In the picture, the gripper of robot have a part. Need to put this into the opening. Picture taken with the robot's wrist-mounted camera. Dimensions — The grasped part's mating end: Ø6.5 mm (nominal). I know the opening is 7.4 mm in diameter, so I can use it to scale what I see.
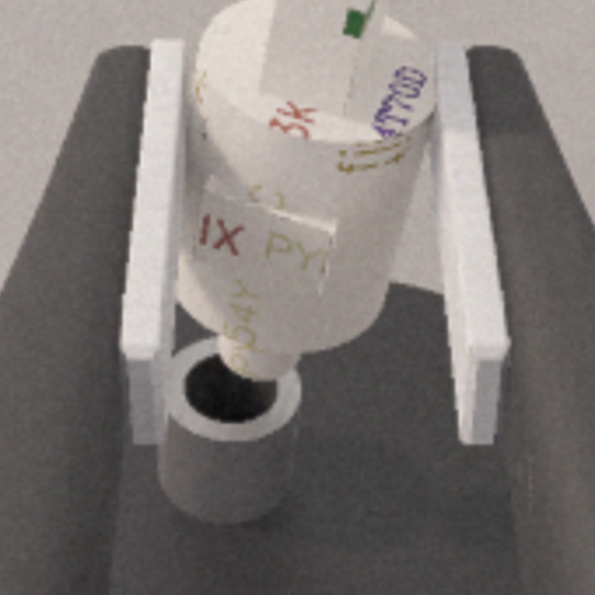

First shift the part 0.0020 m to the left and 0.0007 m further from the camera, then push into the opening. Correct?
Not yet. Tilt the part's top 6° to the left, pivoting on its tip. Then make that move, and guide it straight in.
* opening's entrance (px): (231,387)
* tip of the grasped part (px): (258,350)
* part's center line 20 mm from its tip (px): (300,157)
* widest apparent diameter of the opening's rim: 91 px
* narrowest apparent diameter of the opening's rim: 68 px
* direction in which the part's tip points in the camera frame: [-0.16, 0.81, 0.57]
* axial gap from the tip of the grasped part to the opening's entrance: 0.0051 m
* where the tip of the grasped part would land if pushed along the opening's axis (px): (255,395)
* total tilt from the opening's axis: 6°
